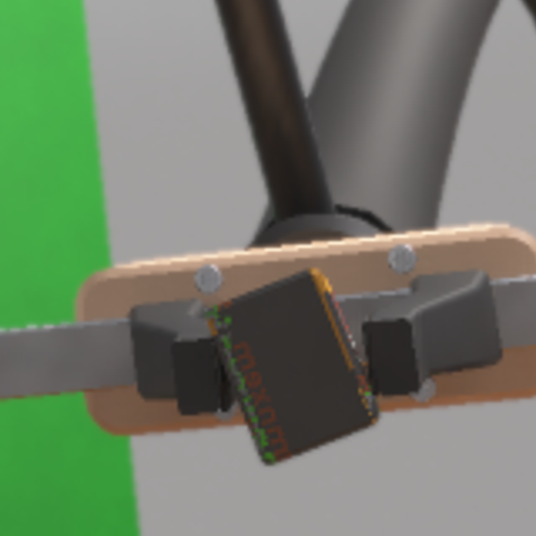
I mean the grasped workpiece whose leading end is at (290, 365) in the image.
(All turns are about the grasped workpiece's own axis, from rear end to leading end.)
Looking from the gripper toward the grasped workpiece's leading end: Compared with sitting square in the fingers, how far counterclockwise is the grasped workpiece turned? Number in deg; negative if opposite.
-15
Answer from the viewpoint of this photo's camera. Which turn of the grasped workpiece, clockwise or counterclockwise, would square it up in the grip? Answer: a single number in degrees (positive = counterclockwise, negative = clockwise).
-15
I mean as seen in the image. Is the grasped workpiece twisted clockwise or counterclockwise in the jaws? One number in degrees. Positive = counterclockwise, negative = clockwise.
15
